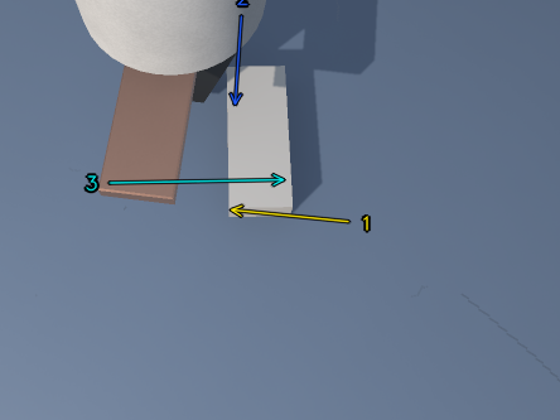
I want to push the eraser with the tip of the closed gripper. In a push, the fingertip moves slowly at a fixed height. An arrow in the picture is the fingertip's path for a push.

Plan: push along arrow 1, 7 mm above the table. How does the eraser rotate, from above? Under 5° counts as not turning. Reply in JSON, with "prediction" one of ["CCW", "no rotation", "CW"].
{"prediction": "CW"}
